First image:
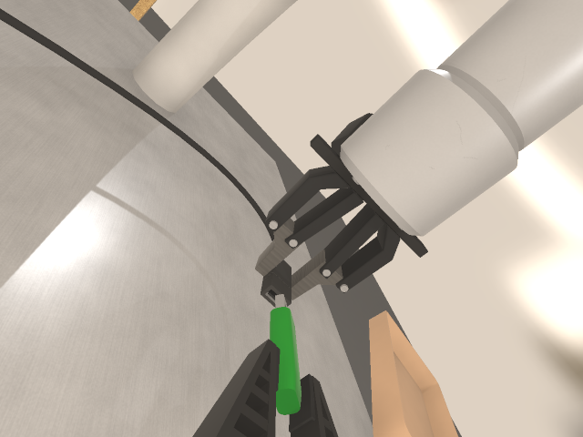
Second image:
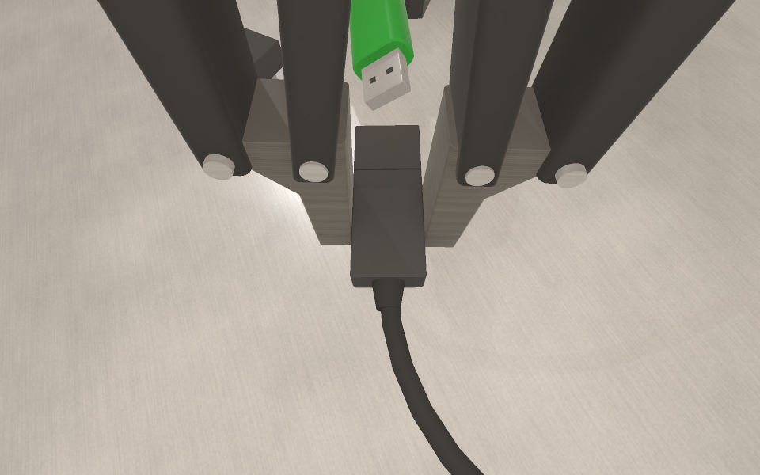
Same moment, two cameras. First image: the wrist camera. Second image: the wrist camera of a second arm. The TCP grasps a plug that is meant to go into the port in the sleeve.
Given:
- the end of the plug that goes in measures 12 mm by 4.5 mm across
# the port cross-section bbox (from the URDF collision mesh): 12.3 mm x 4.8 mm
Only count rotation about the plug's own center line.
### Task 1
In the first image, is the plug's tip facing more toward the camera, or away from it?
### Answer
away
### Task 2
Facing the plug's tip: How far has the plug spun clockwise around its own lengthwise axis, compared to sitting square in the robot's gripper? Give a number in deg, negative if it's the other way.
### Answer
-31
